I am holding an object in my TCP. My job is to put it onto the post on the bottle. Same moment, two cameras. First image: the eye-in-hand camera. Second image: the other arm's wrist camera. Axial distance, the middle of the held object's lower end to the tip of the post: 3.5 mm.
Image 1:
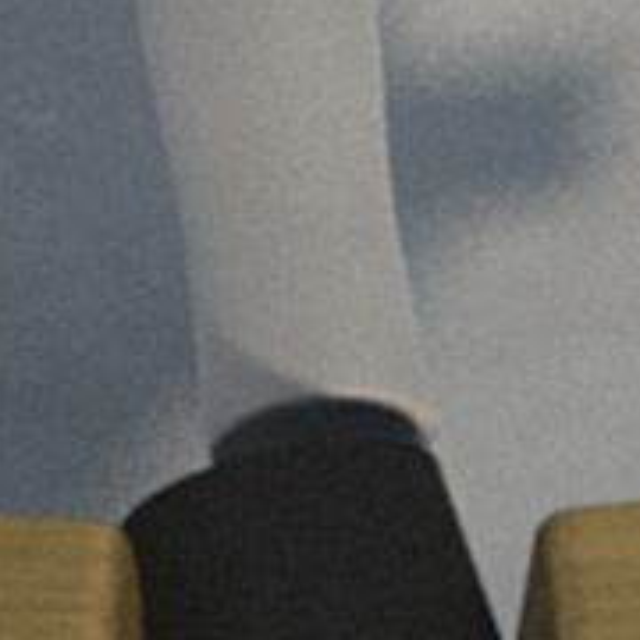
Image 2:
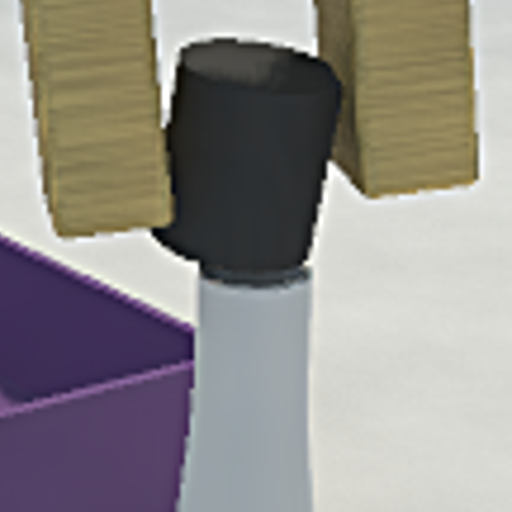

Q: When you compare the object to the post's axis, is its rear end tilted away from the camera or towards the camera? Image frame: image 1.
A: away

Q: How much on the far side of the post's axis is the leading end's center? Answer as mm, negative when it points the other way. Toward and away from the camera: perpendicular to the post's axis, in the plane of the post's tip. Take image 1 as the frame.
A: -0.4

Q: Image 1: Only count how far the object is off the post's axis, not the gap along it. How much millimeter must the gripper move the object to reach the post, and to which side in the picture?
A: 3.1 mm to the right

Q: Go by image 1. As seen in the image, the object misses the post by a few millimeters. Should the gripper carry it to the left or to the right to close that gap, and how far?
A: To the right, 3.1 mm

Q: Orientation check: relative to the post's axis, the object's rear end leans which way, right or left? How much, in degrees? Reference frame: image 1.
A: right, 7 deg

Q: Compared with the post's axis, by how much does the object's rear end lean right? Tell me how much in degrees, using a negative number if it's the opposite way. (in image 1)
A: 7
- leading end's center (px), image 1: (278, 504)
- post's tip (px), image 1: (324, 448)
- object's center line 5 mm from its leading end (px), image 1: (301, 581)
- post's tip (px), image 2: (255, 269)
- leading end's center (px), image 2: (229, 240)
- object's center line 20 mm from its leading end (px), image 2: (260, 74)
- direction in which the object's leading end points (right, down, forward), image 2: [-0.13, 0.88, 0.45]
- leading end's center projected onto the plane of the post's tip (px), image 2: (228, 269)
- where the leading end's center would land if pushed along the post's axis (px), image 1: (271, 452)
